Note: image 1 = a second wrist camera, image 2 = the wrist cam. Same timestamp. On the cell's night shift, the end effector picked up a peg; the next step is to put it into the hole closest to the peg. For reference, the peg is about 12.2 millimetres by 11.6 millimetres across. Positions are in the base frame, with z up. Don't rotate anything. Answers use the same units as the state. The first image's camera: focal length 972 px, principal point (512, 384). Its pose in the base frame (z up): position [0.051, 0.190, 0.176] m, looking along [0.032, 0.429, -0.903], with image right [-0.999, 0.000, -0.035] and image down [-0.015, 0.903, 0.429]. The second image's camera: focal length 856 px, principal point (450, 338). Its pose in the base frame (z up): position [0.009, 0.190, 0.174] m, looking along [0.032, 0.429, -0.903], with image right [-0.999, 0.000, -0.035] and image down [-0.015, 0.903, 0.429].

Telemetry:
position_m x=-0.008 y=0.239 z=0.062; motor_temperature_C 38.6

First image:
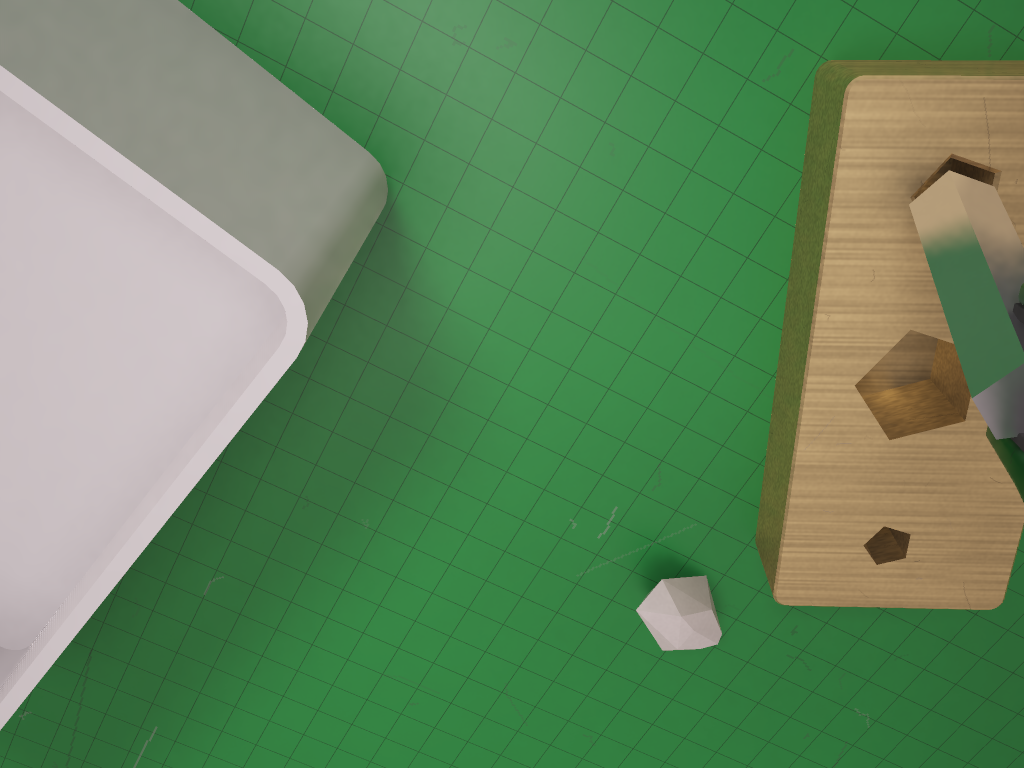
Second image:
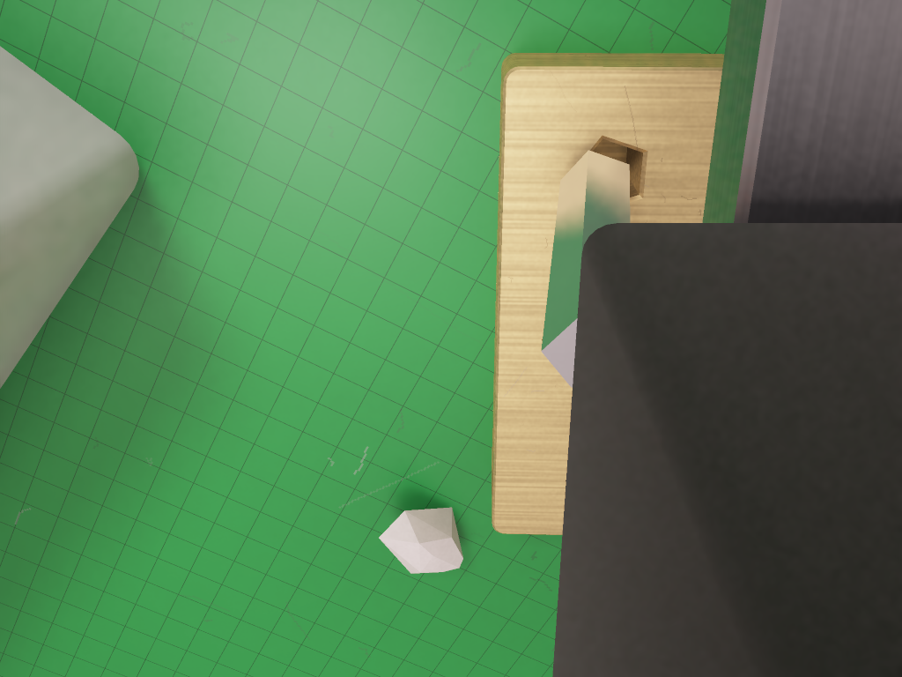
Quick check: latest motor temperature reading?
38.6 C
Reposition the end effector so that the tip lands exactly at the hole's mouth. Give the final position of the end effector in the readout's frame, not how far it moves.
x=-0.012 y=0.239 z=0.055
